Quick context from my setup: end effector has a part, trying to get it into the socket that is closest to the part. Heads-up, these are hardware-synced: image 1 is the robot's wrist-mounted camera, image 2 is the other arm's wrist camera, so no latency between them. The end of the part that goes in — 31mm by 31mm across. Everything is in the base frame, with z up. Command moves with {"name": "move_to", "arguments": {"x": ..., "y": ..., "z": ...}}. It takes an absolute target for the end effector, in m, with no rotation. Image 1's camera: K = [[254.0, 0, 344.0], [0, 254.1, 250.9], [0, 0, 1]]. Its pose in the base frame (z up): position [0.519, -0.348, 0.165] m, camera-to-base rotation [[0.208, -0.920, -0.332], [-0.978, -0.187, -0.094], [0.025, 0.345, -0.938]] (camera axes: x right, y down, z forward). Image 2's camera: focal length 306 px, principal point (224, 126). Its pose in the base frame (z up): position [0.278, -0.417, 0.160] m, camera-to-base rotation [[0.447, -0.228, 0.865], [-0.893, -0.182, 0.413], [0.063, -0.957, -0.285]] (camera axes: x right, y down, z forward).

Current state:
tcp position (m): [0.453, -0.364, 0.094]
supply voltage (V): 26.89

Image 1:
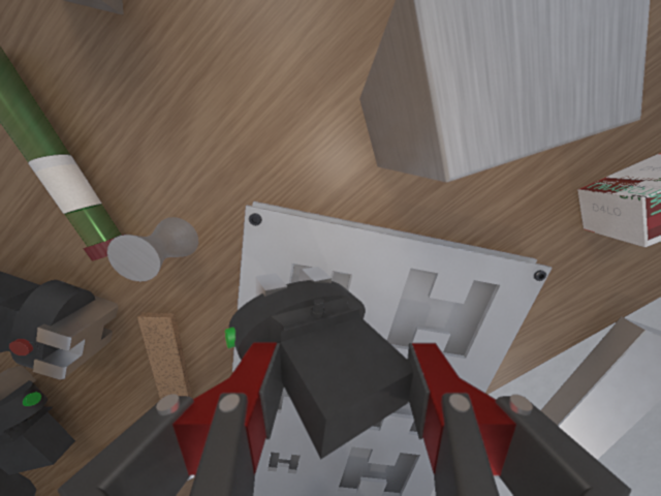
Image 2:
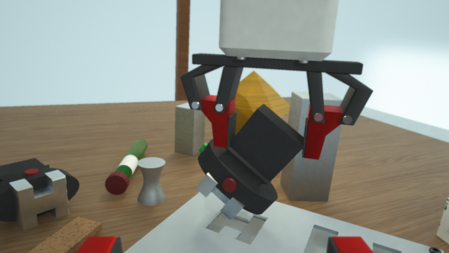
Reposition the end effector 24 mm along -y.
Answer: {"name": "move_to", "arguments": {"x": 0.453, "y": -0.388, "z": 0.094}}
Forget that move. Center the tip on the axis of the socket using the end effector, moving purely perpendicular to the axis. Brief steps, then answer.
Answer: Now at [0.453, -0.364, 0.094]
Move by [-0.004, -0.015, 0.000]
x: 0.453 - 0.004 = 0.449
y: -0.364 - 0.015 = -0.379
z: 0.094 + 0.000 = 0.094
So: {"name": "move_to", "arguments": {"x": 0.449, "y": -0.379, "z": 0.094}}
